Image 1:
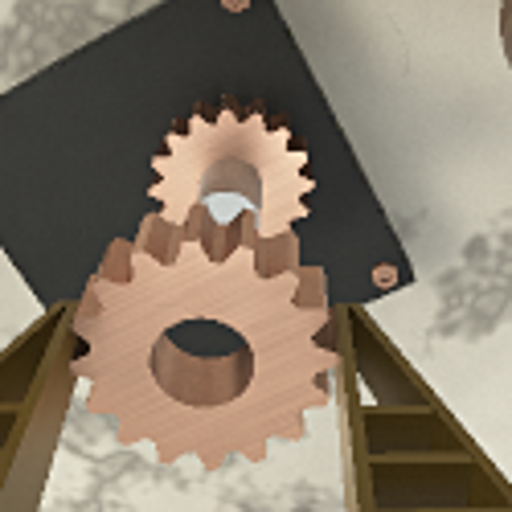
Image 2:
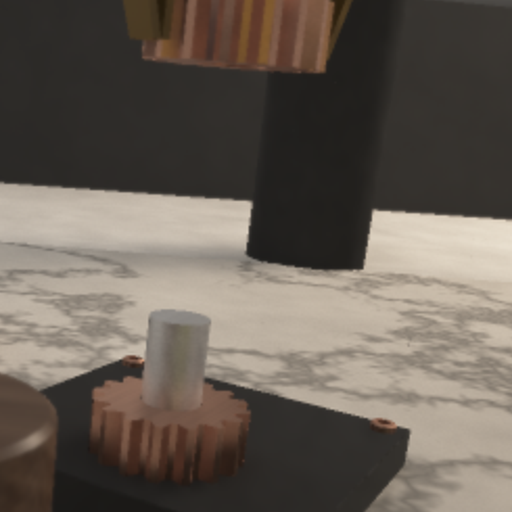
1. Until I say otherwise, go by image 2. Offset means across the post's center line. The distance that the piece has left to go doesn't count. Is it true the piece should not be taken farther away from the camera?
No
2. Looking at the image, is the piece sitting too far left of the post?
No
